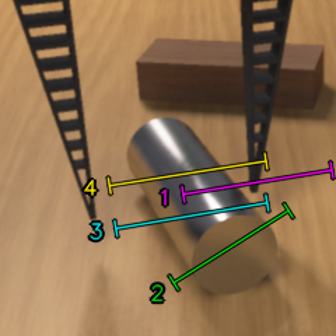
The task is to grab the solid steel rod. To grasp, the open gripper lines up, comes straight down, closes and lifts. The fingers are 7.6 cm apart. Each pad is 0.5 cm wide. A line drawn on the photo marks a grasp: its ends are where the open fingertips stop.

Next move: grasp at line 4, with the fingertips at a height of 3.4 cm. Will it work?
No.
